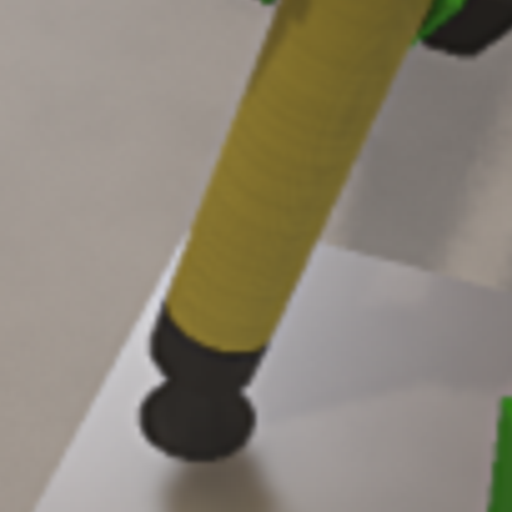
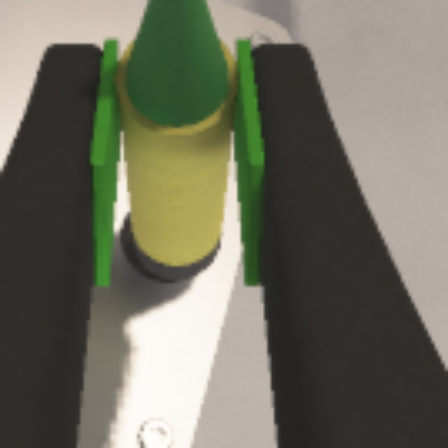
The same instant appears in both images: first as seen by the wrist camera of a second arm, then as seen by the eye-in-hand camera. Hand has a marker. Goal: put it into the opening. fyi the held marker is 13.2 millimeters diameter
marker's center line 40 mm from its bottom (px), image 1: [317, 86]

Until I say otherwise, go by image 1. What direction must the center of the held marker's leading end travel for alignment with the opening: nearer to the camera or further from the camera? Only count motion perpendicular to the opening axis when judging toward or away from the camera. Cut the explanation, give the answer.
nearer

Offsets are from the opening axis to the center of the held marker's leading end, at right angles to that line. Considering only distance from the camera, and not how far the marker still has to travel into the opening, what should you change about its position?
Move it closer to the camera
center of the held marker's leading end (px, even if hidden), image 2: [177, 238]
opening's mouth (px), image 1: [197, 417]

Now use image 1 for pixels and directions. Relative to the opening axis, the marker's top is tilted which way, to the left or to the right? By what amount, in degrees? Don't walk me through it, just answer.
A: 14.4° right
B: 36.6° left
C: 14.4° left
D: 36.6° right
A

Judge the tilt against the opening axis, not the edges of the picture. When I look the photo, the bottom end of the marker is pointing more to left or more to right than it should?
left
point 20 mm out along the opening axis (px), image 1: [204, 294]
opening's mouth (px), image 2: [164, 238]
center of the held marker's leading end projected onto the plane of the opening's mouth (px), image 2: [165, 253]
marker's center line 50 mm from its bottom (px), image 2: [177, 109]
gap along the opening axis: 7.1 mm
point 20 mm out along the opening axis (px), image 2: [198, 195]
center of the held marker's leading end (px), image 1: [199, 361]
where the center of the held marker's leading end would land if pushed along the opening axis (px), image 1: [196, 403]

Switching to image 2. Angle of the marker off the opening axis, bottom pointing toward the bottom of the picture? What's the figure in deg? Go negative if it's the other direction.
-1.3

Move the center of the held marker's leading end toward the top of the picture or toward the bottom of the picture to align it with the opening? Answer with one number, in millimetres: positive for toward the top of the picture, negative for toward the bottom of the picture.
2.3

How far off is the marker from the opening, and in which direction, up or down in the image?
2.3 mm down
